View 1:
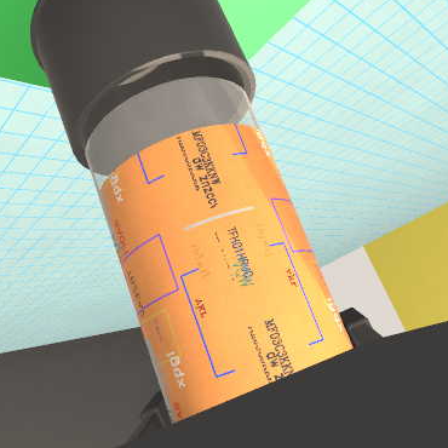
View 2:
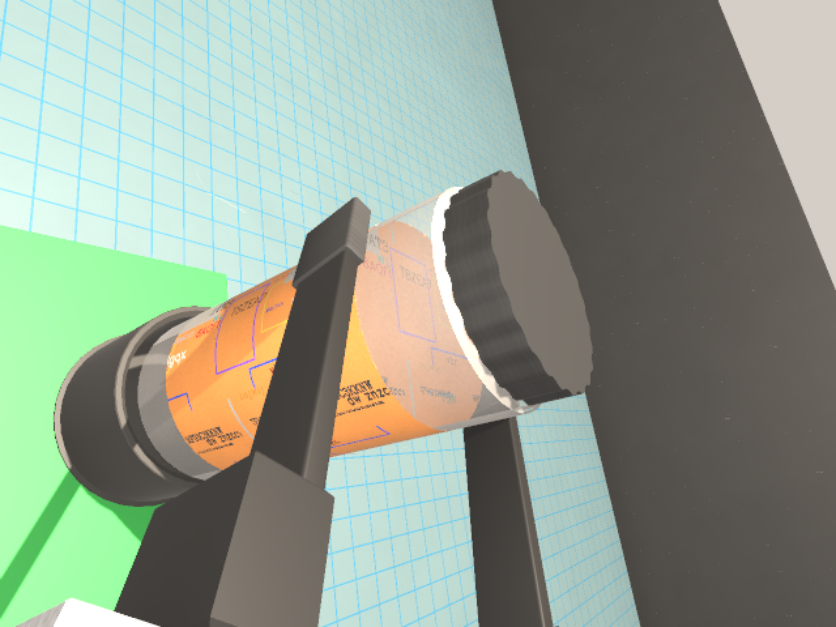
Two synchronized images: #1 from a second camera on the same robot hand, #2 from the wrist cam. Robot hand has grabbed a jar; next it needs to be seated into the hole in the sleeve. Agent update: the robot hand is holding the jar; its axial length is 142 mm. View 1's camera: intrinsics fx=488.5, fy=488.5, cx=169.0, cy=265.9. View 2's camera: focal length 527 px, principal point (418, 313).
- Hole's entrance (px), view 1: (165, 124)
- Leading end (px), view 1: (166, 130)
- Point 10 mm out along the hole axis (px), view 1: (174, 145)
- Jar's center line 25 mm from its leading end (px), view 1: (187, 188)
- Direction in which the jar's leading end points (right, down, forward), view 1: [-0.32, -0.92, 0.22]
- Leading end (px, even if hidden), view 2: (215, 397)
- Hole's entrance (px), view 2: (212, 393)
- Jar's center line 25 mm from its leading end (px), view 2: (256, 383)
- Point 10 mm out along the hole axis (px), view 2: (226, 388)
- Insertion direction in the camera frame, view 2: [-0.78, 0.29, 0.56]
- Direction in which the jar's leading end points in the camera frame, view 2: [-0.81, 0.30, 0.51]
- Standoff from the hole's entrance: 4.0 mm
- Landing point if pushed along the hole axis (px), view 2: (209, 399)
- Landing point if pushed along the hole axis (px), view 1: (162, 121)
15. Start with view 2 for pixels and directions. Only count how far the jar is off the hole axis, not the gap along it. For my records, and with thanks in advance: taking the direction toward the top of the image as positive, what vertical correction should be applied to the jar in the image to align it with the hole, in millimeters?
+2.2 mm
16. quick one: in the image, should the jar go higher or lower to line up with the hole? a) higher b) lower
a
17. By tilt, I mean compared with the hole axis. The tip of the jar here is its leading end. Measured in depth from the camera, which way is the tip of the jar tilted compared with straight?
Toward the camera
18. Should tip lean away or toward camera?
away
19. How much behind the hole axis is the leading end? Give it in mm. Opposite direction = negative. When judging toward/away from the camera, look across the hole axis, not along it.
-2.0
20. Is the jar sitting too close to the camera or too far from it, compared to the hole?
Too close
